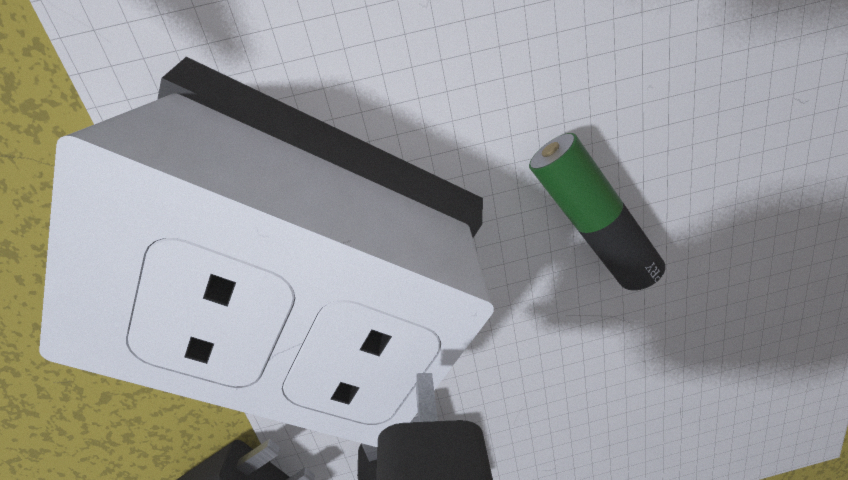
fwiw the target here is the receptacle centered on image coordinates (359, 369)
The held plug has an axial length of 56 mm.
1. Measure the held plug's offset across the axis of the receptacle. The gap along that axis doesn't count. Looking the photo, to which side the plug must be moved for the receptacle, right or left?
Left
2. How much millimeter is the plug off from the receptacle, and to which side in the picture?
17.7 mm to the right
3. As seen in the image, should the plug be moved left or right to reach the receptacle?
Left
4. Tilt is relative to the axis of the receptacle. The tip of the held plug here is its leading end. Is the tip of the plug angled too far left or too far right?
Too far left
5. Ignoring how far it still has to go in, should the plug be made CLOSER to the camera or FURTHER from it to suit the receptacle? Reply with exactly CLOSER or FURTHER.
CLOSER
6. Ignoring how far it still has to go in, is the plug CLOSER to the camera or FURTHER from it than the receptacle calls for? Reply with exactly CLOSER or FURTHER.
FURTHER
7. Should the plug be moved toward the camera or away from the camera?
toward the camera
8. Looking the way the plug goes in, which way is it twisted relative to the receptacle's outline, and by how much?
Counterclockwise, 25.4°
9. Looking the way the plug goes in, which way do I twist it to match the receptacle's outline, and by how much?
Clockwise, 25.4°
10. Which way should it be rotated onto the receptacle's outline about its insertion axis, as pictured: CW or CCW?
CW
